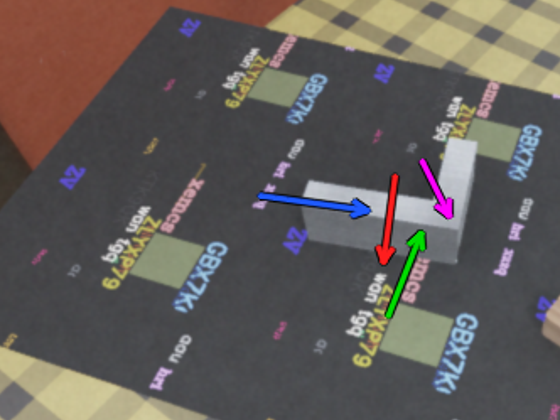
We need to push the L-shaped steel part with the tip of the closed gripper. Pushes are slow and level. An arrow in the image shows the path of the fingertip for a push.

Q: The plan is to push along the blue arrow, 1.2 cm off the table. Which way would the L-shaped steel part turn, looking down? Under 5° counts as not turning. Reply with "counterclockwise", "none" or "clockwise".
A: none
